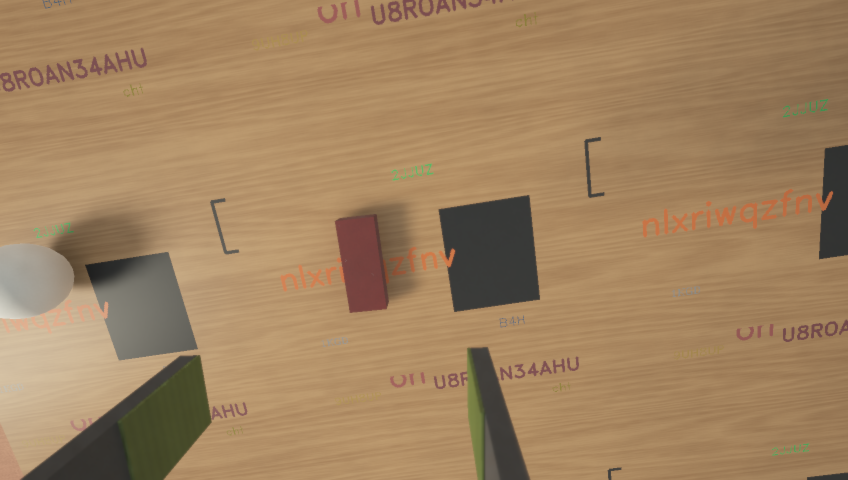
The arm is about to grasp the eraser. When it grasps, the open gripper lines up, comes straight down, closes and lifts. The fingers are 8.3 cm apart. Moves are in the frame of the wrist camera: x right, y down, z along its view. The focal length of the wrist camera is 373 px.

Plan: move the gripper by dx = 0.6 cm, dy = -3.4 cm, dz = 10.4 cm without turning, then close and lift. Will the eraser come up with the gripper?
Yes.

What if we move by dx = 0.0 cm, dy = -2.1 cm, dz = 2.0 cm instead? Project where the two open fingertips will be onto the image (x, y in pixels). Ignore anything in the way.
[237, 310] and [461, 303]

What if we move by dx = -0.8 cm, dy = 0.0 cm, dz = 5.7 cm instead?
[259, 340] and [435, 335]

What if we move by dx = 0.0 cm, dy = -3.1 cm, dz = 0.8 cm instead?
[220, 288] and [464, 280]

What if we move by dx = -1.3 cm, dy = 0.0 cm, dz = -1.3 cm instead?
[133, 407] and [426, 400]
